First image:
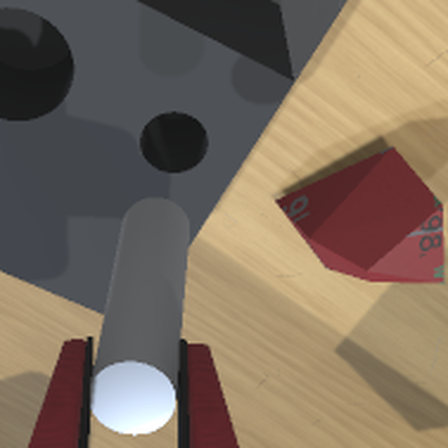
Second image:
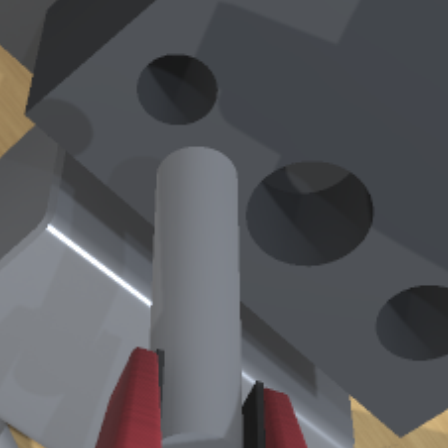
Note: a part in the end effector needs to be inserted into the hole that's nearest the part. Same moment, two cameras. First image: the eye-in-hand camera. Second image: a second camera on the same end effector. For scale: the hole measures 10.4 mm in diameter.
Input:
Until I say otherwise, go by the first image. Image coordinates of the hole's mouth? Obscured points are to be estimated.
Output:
(174, 143)
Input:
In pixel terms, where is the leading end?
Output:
(156, 228)
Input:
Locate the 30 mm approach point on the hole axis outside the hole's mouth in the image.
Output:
(173, 250)
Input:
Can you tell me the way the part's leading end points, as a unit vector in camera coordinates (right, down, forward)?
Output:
[0.04, -0.50, 0.86]
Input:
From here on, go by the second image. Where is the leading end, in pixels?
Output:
(197, 178)
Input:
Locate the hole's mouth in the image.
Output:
(177, 90)
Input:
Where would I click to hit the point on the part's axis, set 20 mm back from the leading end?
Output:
(195, 300)
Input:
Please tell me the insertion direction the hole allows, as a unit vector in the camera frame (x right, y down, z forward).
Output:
[-0.01, -0.65, 0.76]
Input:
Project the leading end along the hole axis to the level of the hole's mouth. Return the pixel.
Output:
(199, 84)
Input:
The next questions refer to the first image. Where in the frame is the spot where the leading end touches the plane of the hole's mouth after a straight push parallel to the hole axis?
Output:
(158, 153)
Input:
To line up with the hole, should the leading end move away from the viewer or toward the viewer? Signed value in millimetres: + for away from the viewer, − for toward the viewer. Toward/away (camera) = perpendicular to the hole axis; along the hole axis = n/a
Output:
-1.8
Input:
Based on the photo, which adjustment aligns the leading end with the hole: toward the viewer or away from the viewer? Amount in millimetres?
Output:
1.8 mm toward
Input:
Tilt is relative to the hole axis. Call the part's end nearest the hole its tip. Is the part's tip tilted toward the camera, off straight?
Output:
No.
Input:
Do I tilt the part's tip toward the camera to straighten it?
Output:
Yes.
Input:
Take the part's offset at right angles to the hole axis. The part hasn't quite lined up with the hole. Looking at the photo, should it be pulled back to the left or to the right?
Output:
It should be pulled back to the right.
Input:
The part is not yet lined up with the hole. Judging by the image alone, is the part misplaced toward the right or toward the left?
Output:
Toward the left
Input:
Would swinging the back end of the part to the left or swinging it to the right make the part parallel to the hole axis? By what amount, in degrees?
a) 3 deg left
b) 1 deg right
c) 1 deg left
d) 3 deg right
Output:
d
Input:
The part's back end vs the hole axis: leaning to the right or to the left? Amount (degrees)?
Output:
3 deg left
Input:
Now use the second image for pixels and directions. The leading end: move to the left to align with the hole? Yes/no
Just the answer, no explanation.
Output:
yes
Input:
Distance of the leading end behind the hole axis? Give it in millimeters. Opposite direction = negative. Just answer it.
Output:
-1.0
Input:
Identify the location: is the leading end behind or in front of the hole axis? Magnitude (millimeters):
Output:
1.0 mm in front
